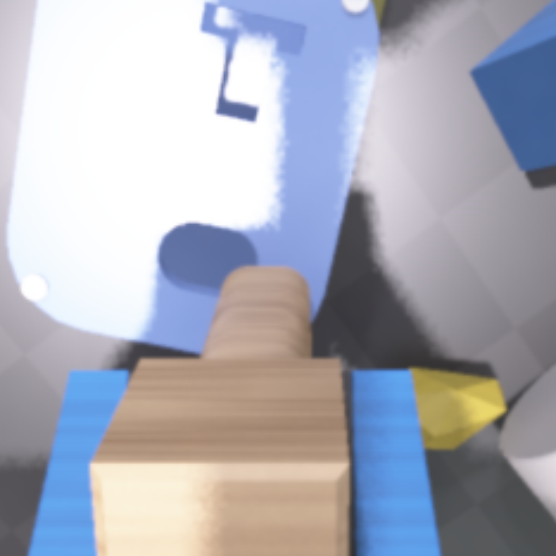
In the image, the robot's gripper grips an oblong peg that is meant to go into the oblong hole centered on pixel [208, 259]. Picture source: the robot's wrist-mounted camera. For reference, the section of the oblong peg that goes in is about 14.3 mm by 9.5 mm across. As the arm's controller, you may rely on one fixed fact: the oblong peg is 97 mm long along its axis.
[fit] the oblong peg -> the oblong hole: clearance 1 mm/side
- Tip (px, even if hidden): [266, 294]
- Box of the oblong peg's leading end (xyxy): [225, 268, 306, 319]
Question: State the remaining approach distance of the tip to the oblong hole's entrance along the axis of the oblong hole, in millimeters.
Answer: Unclear from nearly end-on: about 0 to 10 mm. A look from the side would settle it.
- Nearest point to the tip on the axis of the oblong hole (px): [207, 262]
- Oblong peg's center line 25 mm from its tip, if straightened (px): [267, 329]
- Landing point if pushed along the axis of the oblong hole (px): [265, 291]
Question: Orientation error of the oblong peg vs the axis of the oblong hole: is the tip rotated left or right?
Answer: Right
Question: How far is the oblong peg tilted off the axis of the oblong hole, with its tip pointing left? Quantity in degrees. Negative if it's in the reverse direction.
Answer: -3
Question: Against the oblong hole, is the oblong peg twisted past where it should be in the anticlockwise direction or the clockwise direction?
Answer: anticlockwise
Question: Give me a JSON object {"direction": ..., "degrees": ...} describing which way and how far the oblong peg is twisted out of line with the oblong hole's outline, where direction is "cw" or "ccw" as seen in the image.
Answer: {"direction": "ccw", "degrees": 13}
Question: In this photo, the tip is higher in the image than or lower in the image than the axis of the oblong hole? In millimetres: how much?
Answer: 5.2 mm lower
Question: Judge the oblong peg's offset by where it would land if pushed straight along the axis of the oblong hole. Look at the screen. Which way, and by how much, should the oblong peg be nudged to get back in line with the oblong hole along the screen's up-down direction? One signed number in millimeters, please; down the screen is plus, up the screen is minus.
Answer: -5.2 mm
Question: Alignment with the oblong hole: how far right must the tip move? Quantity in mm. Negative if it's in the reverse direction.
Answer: -9.3
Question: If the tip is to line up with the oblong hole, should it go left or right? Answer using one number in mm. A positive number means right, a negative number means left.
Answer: -9.3
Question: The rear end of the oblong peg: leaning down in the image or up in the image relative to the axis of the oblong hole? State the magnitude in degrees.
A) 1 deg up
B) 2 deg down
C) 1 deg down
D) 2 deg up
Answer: B
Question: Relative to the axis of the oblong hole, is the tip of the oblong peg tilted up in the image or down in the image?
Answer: Up
